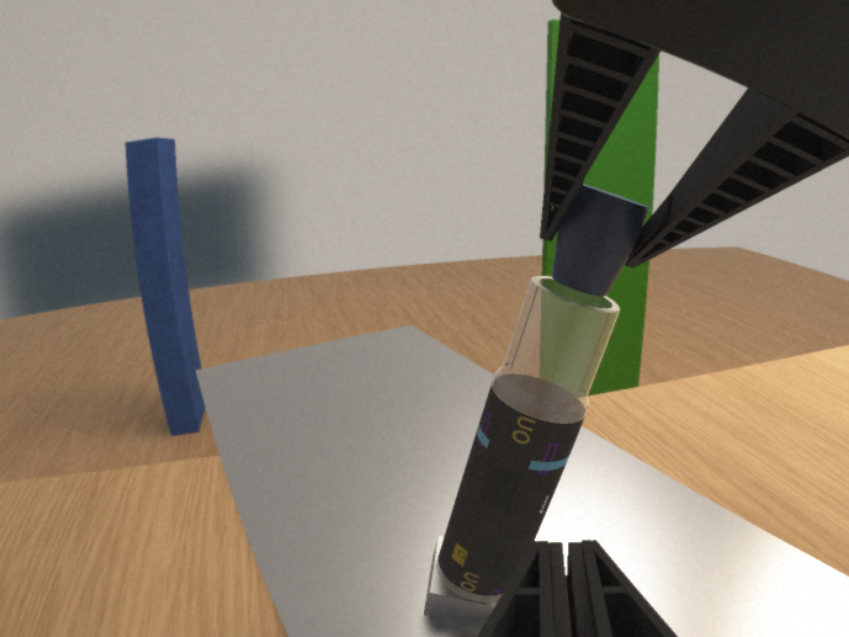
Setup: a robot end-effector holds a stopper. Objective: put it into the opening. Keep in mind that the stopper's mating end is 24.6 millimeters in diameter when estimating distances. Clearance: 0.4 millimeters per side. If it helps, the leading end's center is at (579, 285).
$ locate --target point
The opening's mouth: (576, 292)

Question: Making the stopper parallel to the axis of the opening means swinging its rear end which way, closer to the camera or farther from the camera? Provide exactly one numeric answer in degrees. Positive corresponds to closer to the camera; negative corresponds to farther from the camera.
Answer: 0
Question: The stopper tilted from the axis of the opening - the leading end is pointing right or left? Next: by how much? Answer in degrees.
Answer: 0 degrees
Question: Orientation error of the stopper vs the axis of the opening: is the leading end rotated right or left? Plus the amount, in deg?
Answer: 0 degrees
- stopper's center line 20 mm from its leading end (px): (599, 227)
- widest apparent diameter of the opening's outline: 77 px
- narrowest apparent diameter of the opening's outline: 16 px
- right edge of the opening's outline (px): (612, 305)
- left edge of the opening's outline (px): (539, 280)
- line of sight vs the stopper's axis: 79 degrees
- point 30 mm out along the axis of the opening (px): (606, 205)
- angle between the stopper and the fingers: 53 degrees
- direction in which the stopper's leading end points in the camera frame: [-0.30, 0.89, 0.33]
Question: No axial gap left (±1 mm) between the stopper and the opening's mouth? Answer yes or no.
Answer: no
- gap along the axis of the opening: 2.7 mm
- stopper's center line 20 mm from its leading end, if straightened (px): (599, 227)
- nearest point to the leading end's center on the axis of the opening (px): (578, 284)
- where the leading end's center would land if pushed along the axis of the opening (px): (576, 292)
